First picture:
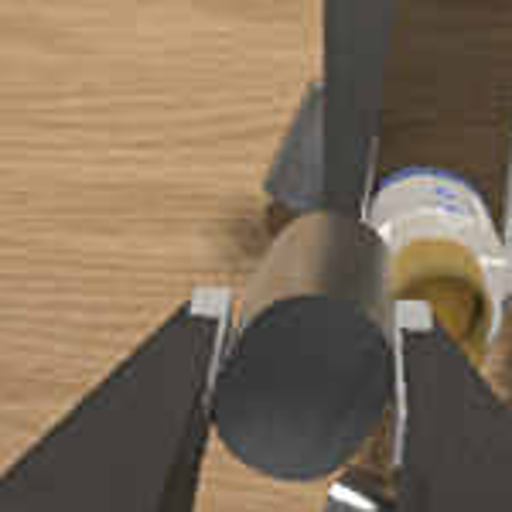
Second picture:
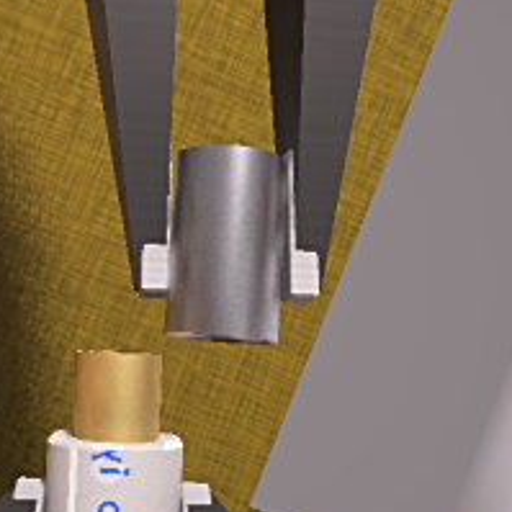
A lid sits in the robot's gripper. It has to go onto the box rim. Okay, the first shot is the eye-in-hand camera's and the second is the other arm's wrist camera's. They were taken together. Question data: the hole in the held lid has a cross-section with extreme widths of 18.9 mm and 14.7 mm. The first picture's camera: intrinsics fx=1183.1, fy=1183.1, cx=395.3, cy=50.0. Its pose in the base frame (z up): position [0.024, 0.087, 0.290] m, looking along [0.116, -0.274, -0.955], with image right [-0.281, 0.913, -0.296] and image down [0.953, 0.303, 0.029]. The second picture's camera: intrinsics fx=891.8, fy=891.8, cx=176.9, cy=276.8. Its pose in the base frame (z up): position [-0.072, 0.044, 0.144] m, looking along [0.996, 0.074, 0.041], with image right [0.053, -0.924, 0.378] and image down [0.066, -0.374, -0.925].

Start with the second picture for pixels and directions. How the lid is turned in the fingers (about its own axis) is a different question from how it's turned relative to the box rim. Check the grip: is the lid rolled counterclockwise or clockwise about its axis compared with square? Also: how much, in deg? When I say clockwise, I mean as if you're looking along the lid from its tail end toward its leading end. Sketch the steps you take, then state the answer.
Across its leading end, its midline runs from [170, 337] to [274, 343]
Square in the fingers, that would run from [168, 336] to [273, 344]
So it's rolled about 25° clockwise
=> 25° clockwise

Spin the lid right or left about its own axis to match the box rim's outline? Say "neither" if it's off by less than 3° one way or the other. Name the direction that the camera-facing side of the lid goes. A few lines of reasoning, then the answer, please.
Across its leading end, its midline runs from [170, 337] to [274, 343]
Matched to the box rim, that would run from [168, 336] to [274, 344]
So it's rolled about 20° left
=> Right

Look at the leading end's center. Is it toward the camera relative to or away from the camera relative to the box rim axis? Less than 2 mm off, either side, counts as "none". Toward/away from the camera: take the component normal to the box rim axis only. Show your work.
The second picture: leading end at [221, 340], box rim at [119, 351]
The first picture: leading end at [321, 289], box rim at [438, 331]
Let g be the gap along the axis, d the offset away from the second picture's camera, and s the offset to the right in the second picture
s ≈ 16.9 mm
In the second picture it looks 2.6 mm out along the axis: 1.0 g + 0.02 d = 2.6
In the first picture it looks -8.1 mm out along the axis: 0.36 g + 0.86 d - 0.37 s = -8.1
Solving: g = 2.7 mm, d = -3.3 mm
=> Toward

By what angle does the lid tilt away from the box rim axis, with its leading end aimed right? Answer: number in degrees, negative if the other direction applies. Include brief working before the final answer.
Leading end at [221, 340]
20 mm back along its center line: [229, 220]
If it were straight, that would be at [225, 219]
The difference has a component of 3.9 px right
At about 6.0 px/mm, that's 3.9 / 6.0 = 0.6 mm
Its tail end leans asin(0.6 / 20) = 2° that way, so its leading end points left
=> -2

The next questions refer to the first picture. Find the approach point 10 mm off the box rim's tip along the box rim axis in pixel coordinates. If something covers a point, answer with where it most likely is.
[443, 359]

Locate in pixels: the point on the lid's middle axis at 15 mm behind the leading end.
[313, 334]

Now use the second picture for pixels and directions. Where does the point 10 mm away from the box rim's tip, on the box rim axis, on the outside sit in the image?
[122, 292]

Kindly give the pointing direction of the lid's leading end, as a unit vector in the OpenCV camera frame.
[-0.07, 0.99, -0.10]

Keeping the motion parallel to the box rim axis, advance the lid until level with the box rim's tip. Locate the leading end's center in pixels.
[220, 356]

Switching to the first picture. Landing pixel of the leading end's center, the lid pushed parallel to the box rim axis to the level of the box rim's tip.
[322, 282]
